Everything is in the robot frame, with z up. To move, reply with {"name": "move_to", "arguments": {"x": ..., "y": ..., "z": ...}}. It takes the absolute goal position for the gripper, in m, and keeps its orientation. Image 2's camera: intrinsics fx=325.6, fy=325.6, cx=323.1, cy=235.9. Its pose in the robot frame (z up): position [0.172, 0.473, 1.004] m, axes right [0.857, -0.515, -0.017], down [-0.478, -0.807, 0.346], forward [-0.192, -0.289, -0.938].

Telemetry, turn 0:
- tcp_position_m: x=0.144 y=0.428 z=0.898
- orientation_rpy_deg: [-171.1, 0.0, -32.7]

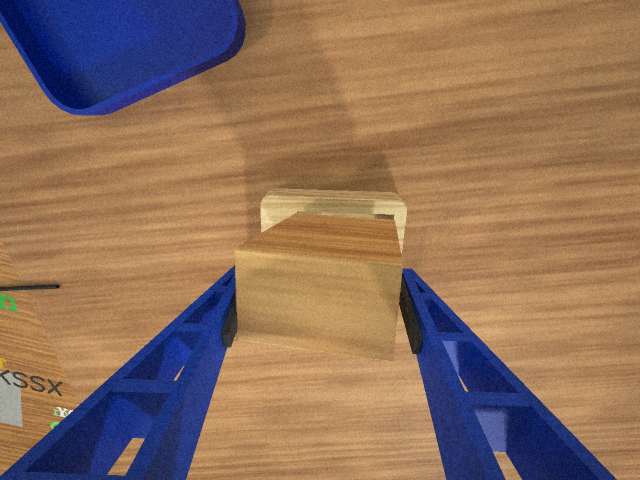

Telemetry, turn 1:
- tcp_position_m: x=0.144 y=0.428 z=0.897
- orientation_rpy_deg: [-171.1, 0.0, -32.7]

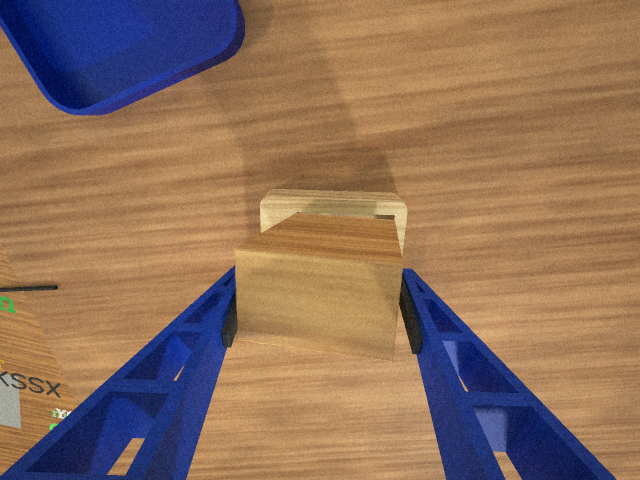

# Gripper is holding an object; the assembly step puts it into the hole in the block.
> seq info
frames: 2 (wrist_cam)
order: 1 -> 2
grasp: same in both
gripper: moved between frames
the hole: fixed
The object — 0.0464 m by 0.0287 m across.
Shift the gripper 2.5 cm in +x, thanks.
{"name": "move_to", "arguments": {"x": 0.169, "y": 0.428, "z": 0.897}}
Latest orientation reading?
[-171.1, 0.0, -32.7]
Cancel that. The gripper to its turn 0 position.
{"name": "move_to", "arguments": {"x": 0.144, "y": 0.428, "z": 0.898}}
